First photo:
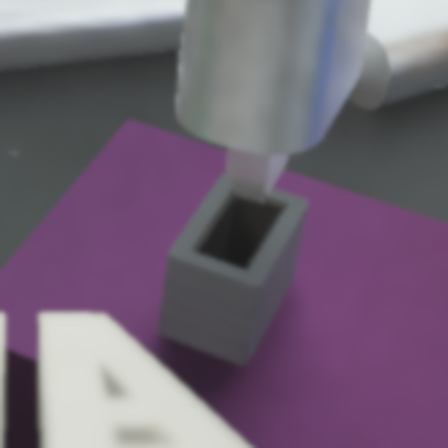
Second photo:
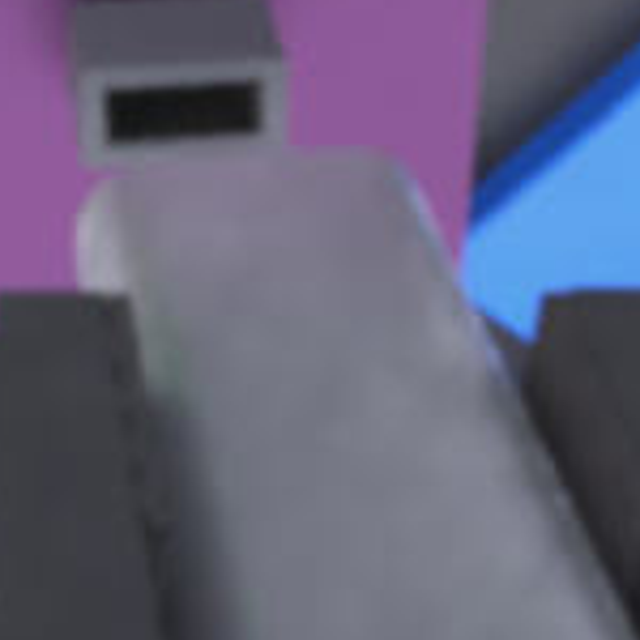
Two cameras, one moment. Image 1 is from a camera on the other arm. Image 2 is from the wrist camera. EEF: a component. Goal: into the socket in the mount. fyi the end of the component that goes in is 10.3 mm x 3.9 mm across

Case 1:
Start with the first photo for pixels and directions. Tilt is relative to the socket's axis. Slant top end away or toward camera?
toward
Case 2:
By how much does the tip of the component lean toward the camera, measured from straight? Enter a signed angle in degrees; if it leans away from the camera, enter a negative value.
2°
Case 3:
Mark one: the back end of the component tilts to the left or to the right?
left
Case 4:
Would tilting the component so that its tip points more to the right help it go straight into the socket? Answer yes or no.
no
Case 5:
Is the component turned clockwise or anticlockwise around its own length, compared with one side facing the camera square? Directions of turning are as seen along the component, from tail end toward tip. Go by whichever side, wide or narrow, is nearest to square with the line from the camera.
clockwise
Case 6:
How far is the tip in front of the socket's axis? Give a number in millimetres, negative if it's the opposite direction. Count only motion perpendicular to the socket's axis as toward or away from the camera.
-1.8
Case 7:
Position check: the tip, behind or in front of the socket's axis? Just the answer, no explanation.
behind
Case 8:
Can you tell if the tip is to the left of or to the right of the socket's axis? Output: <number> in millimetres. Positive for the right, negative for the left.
1.0
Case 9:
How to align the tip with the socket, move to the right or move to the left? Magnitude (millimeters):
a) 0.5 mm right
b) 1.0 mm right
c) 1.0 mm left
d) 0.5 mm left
c
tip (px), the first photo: (260, 182)
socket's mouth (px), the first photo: (240, 226)
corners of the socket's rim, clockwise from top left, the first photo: (236, 188), (282, 204), (244, 267), (196, 249)
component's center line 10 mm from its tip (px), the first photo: (271, 88)
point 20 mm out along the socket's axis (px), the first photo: (272, 42)
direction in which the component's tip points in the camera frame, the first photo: [-0.03, 0.90, 0.43]
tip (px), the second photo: (219, 153)
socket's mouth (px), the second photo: (184, 114)
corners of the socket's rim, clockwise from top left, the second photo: (108, 93), (259, 83), (258, 136), (109, 145)
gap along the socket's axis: 4.1 mm
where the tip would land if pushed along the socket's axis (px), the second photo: (210, 119)
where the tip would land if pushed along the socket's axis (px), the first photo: (253, 217)
